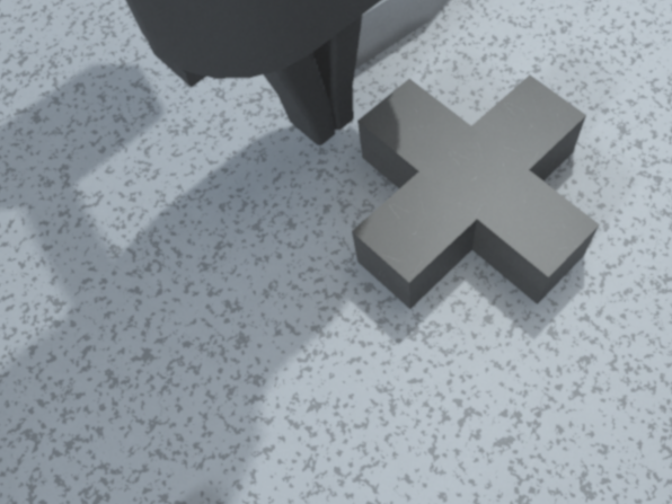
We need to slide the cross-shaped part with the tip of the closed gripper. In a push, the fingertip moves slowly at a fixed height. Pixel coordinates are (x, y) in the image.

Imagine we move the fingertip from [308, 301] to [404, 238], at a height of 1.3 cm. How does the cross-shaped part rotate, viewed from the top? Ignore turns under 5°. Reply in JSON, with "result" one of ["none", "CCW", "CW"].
{"result": "none"}
